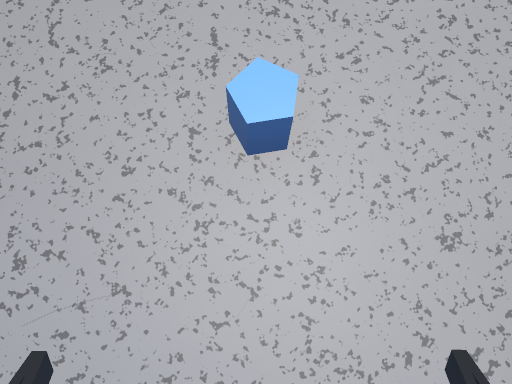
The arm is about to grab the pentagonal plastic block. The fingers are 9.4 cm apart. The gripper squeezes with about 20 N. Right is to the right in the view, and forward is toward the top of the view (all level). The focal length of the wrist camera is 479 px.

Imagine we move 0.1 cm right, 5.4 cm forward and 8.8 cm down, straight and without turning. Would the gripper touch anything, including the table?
No.

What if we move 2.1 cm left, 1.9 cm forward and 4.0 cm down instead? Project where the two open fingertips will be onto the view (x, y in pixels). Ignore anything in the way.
(42, 291) and (329, 291)
